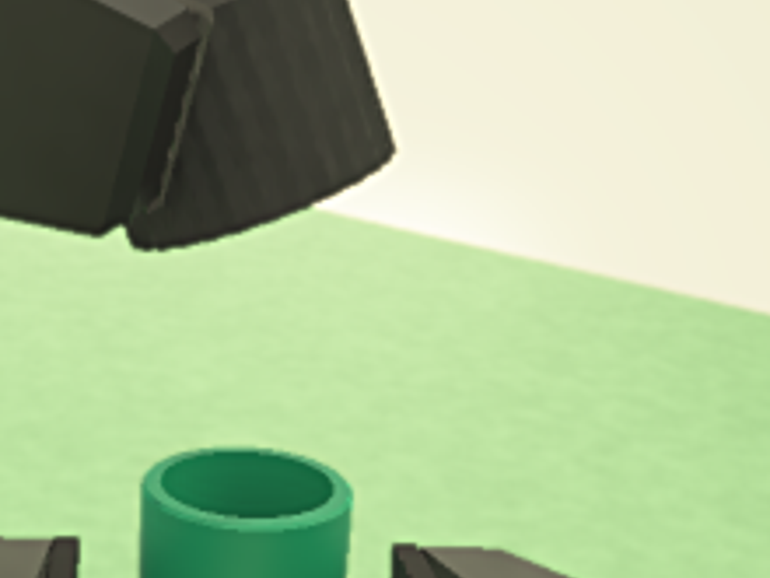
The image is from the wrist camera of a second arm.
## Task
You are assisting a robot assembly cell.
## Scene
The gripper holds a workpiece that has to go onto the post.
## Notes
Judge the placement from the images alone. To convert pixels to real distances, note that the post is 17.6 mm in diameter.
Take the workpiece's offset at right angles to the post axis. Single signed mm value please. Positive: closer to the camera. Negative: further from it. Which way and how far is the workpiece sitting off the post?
-4

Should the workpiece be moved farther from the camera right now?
No

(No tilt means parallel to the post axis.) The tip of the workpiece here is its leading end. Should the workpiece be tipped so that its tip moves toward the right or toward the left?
Its tip should move toward the left.

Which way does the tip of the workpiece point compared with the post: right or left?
Right

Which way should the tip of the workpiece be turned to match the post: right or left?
Left
